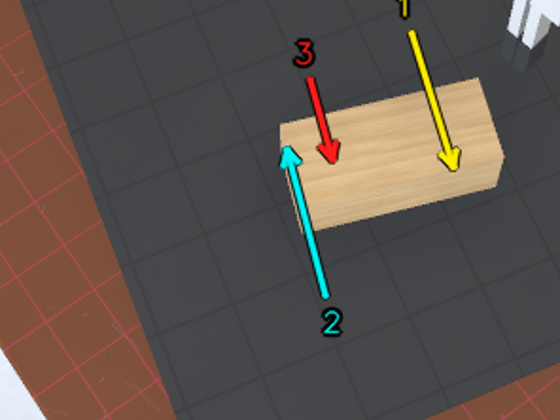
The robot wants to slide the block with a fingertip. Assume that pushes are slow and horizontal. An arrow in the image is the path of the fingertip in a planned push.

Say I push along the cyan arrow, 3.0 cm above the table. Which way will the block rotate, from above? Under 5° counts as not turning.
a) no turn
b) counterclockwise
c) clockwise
c
